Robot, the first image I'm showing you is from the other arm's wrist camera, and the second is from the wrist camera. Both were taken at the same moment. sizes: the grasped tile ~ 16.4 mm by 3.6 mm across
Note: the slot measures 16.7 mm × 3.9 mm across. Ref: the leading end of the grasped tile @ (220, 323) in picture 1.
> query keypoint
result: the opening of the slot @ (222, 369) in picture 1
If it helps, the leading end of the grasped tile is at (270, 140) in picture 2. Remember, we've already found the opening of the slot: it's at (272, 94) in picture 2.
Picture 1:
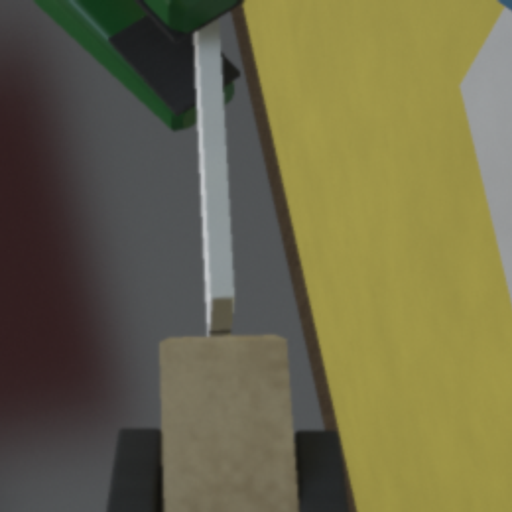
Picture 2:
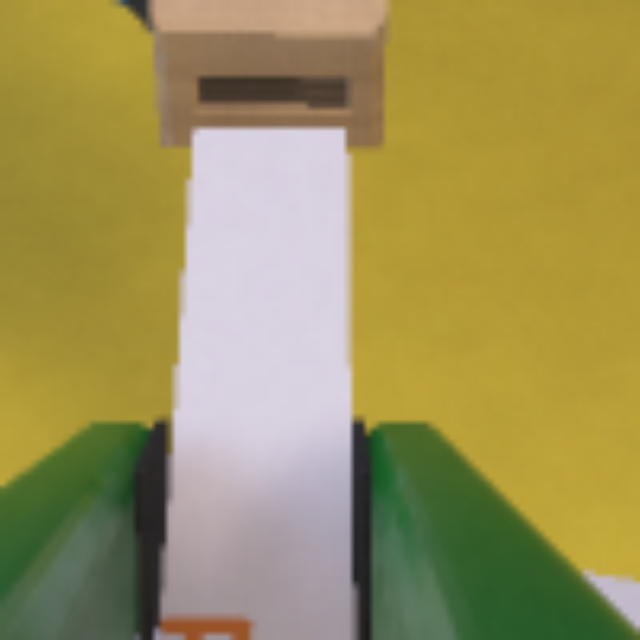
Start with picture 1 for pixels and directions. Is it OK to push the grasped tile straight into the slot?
Yes. It's lined up and straight, so guide it straight in.
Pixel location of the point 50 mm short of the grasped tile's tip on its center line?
(207, 62)
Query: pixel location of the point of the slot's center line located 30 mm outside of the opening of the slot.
(214, 200)
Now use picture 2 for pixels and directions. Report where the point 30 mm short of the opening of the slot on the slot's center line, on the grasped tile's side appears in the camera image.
(264, 280)
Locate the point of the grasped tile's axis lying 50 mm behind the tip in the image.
(261, 490)
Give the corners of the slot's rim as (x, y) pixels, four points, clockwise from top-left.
(196, 79), (348, 80), (347, 109), (198, 108)
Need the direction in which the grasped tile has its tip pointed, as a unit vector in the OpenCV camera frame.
[0.00, -0.77, 0.64]
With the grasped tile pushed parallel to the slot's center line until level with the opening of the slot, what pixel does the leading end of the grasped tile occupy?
(272, 95)
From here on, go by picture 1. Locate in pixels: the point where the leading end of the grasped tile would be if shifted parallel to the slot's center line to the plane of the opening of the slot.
(222, 369)
